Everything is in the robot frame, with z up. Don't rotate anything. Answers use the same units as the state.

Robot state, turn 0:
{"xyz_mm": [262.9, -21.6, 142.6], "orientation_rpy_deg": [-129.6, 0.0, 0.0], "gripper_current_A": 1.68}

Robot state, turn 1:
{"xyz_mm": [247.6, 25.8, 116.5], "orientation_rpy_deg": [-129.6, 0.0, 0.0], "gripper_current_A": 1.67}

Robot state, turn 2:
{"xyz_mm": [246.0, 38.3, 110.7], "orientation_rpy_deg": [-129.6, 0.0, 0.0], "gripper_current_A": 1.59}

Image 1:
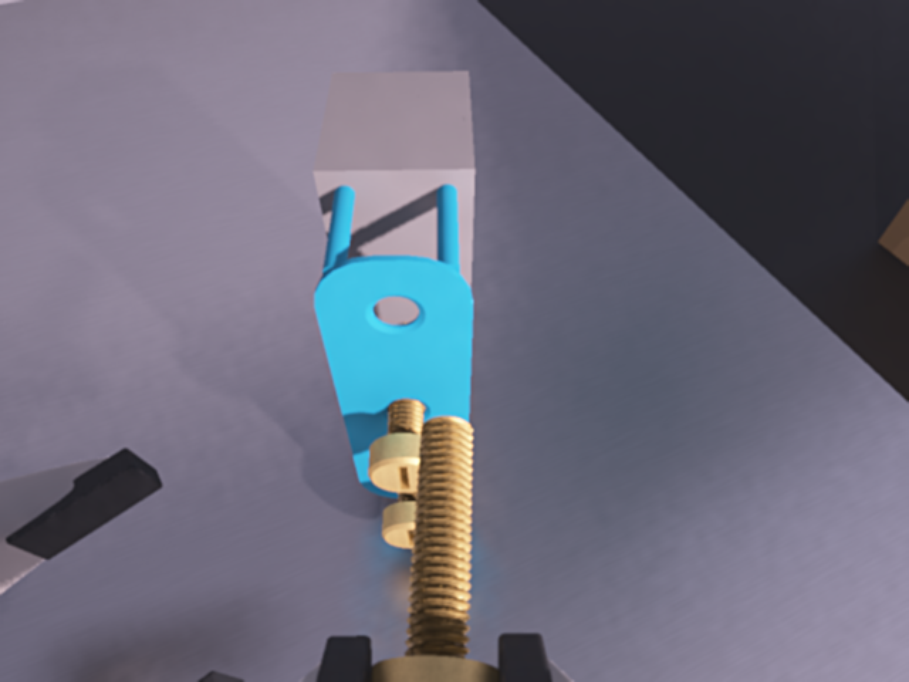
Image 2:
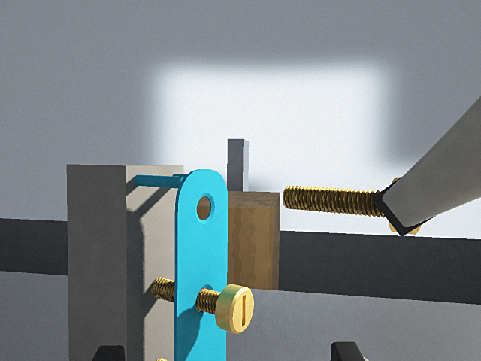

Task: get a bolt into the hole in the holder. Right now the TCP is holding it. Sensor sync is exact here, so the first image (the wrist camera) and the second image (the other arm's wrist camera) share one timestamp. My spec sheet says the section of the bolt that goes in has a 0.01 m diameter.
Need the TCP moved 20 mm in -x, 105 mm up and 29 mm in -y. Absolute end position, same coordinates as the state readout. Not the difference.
[226.0, 9.3, 215.7]
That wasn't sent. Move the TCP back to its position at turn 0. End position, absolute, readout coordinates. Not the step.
[262.9, -21.6, 142.6]
